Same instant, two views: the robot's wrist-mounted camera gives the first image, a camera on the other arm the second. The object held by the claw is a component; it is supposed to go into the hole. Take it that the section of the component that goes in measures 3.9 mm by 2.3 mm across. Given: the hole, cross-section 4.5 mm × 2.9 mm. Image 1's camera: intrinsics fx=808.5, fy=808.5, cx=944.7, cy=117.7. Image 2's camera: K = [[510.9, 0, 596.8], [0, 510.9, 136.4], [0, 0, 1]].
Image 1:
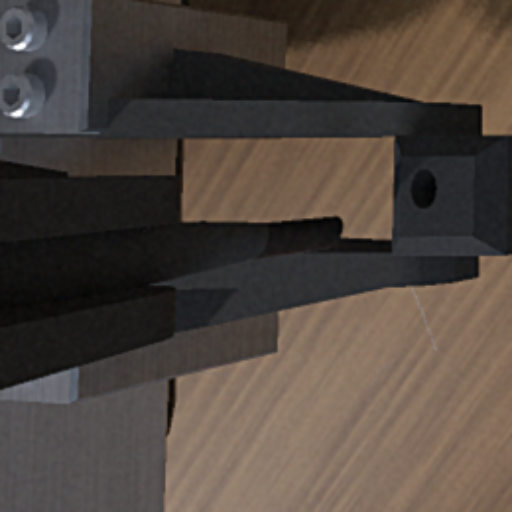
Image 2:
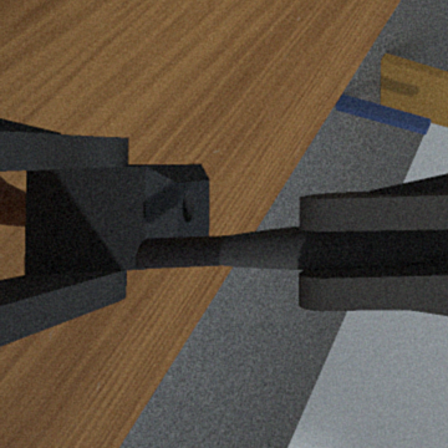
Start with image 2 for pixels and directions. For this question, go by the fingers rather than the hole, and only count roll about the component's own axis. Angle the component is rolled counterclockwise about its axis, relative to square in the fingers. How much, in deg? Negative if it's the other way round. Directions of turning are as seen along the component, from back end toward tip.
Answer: -26
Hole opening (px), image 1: (423, 189)
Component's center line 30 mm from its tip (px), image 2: (392, 243)
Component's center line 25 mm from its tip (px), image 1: (84, 262)
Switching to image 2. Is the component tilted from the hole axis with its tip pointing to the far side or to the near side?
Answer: Far side
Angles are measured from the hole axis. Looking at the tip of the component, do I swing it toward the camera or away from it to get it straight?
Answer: Toward
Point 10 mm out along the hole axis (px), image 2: (264, 205)
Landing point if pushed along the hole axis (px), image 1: (333, 232)
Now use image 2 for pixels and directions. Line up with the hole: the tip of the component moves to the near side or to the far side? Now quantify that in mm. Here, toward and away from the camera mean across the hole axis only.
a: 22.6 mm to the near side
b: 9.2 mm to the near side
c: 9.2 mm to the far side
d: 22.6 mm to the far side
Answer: c
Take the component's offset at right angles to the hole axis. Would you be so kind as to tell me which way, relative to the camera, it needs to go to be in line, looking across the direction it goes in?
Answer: Away from the camera
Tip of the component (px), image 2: (142, 253)
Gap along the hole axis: 0.2 mm
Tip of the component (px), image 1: (332, 232)
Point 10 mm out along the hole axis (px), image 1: (359, 194)
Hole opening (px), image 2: (188, 207)
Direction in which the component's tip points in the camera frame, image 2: [-0.99, 0.01, -0.14]
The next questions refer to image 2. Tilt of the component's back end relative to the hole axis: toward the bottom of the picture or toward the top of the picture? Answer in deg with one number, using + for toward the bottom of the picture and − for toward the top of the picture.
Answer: 0
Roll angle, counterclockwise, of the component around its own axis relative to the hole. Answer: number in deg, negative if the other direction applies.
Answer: -26
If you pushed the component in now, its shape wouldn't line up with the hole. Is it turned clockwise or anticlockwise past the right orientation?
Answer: It's turned clockwise past it.
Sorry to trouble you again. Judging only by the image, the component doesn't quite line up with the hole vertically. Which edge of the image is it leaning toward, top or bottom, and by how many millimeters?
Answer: Bottom, 6.0 mm
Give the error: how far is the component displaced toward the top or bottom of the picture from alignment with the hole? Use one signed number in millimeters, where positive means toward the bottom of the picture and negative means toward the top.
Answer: +6.0 mm
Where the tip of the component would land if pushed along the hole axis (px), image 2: (140, 253)
